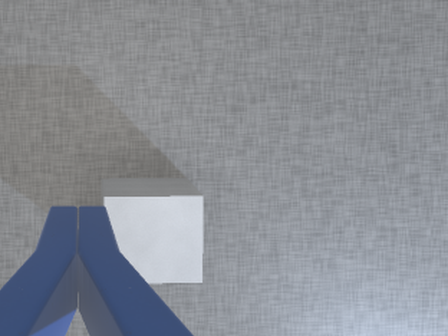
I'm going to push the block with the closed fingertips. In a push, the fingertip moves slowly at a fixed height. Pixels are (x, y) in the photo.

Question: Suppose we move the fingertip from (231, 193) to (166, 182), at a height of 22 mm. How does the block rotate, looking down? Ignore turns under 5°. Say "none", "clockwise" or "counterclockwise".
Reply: counterclockwise
